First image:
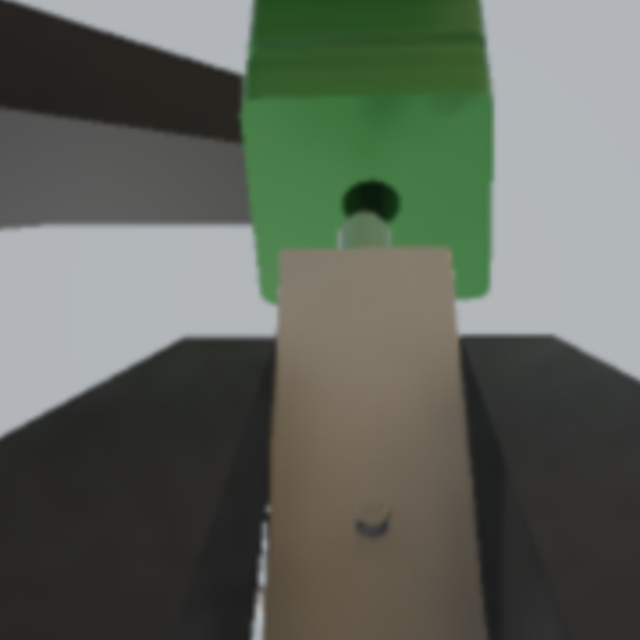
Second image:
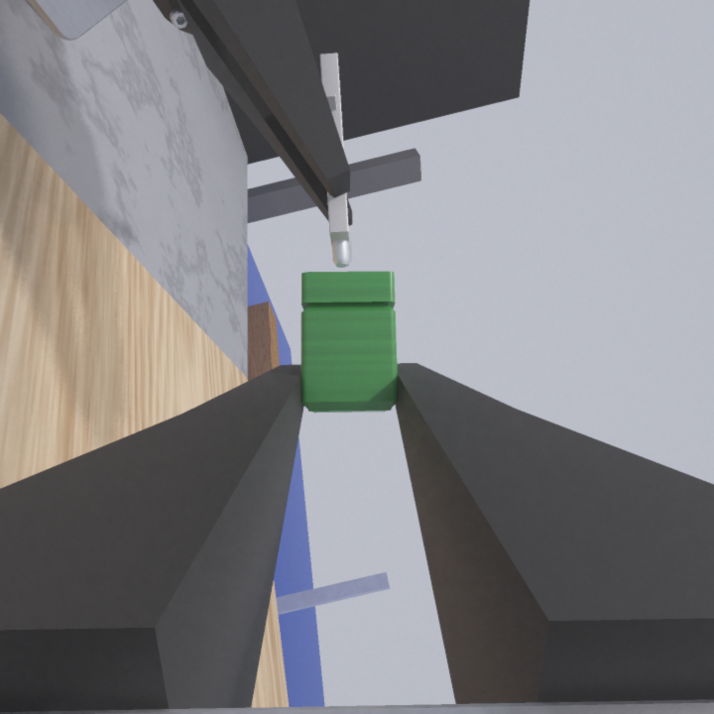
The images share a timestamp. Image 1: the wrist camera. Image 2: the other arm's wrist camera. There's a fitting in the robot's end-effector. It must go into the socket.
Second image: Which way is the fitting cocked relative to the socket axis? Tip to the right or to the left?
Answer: Right
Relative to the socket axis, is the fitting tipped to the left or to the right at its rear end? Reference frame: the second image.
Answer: Left
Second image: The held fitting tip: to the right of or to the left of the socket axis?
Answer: Left
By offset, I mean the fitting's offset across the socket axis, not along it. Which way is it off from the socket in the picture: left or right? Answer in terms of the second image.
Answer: Left
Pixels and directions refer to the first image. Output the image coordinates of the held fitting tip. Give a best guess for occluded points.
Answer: [364, 226]
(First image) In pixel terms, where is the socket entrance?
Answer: [371, 204]
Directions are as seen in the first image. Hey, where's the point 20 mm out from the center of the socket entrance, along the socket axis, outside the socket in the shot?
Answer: [373, 401]
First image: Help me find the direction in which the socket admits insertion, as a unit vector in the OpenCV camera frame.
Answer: [-0.01, -0.66, 0.75]
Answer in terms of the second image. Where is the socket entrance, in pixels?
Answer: [348, 285]
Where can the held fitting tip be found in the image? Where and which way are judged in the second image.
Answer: [341, 265]
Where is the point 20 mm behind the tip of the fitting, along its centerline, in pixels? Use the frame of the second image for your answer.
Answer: [336, 180]
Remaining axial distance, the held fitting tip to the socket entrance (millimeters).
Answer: 4 mm
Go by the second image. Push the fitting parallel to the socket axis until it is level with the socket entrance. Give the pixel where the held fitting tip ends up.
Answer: [341, 284]
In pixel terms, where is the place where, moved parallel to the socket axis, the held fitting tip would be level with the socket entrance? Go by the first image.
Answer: [364, 189]
